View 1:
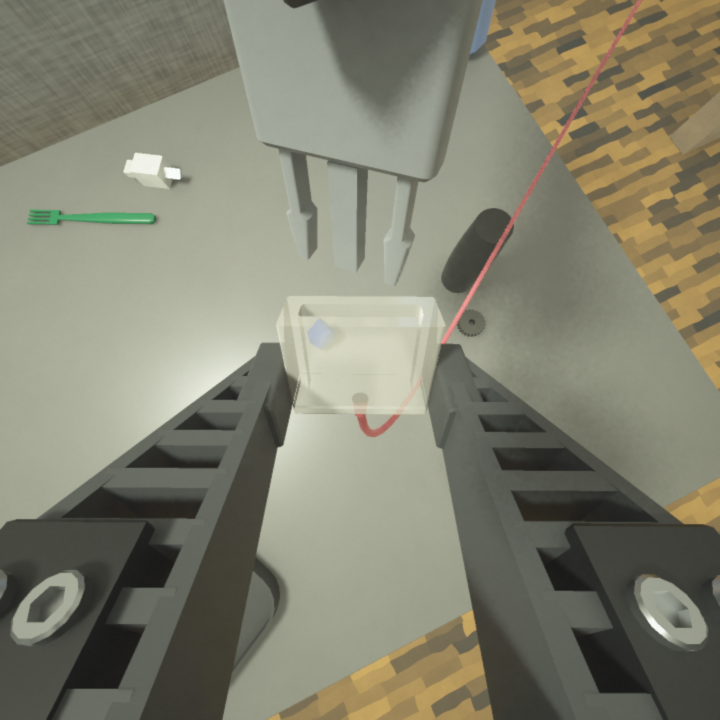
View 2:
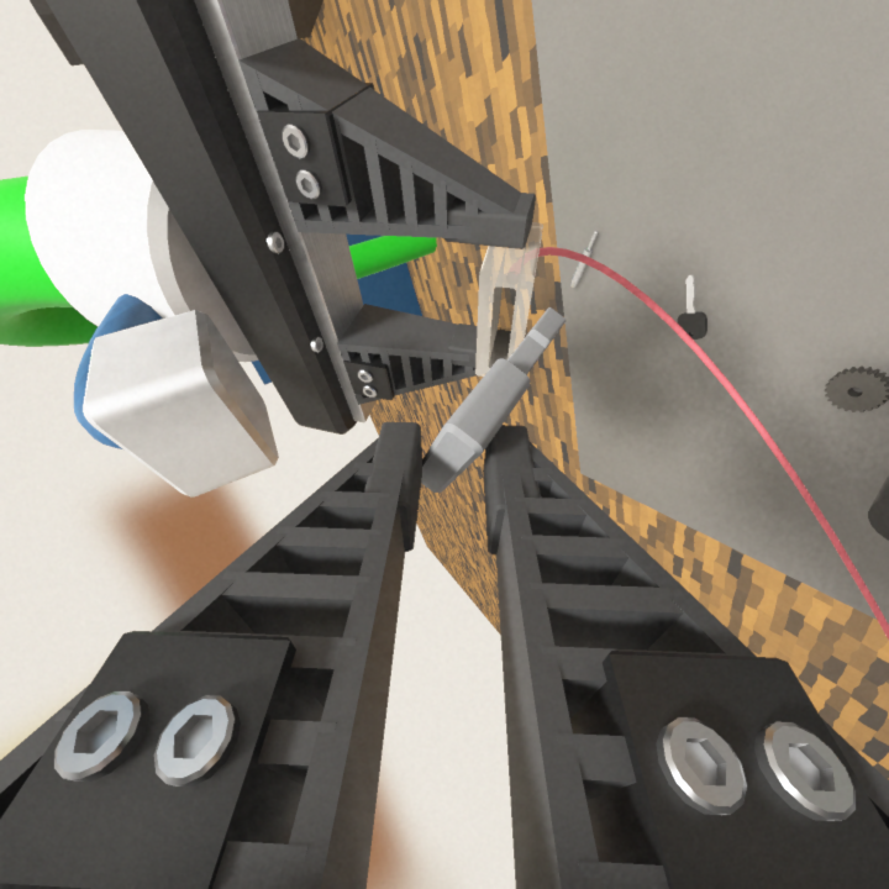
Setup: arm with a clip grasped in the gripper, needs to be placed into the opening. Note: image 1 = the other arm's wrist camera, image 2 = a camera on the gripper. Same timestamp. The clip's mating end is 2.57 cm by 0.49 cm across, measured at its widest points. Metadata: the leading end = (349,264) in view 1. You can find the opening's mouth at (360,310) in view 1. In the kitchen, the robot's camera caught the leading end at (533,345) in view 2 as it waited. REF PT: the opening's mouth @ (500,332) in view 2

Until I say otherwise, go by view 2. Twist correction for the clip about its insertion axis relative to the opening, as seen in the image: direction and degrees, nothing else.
counterclockwise 21.8°
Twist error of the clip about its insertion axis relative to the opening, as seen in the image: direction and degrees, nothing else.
clockwise 21.8°
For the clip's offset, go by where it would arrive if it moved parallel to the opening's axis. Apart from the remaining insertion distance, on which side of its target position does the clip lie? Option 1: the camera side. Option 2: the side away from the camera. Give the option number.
1
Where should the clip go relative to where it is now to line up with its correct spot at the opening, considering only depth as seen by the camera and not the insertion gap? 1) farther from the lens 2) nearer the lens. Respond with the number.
1
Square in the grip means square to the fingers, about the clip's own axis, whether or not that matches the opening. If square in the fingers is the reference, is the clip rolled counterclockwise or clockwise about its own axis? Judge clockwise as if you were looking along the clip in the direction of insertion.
Clockwise
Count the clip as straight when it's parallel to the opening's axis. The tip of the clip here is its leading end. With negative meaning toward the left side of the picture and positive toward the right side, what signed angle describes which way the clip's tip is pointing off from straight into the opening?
+20.0°
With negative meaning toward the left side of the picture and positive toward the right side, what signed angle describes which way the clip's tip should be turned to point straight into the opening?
-20.0°
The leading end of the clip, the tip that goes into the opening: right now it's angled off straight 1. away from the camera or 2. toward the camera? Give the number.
2
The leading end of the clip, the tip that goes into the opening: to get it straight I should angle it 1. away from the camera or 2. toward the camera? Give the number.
1
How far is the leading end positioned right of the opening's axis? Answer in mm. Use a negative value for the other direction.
8.8
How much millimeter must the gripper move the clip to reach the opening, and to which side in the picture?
8.8 mm to the left
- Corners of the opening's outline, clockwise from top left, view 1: (301,303), (420,304), (424,317), (297,316)
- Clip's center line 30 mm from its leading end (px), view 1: (347,89)
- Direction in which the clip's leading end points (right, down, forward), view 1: [-0.02, 0.51, 0.86]
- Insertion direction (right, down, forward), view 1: [0.00, 0.78, 0.63]
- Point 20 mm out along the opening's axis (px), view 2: (488,385)
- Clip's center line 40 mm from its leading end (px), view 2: (445,460)
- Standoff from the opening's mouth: 6.6 mm
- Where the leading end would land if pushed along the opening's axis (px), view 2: (535,328)
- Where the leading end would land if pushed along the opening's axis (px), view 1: (350,291)
